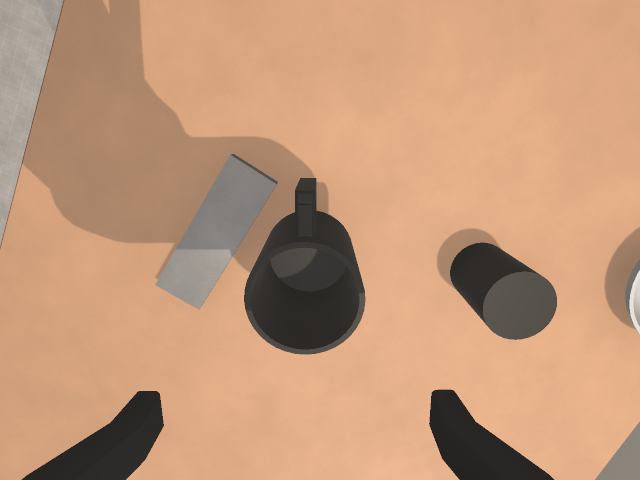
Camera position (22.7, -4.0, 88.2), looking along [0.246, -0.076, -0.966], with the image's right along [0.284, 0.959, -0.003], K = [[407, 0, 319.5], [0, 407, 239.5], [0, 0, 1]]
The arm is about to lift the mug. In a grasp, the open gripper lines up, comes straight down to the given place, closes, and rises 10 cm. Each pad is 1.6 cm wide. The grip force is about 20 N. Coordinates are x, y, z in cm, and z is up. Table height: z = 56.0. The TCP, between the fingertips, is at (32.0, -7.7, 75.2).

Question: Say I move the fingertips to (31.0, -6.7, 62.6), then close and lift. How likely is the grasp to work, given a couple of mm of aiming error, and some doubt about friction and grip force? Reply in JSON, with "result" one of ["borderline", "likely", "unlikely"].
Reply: {"result": "likely"}

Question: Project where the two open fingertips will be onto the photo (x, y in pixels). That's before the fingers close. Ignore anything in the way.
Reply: (242, 268) and (393, 267)
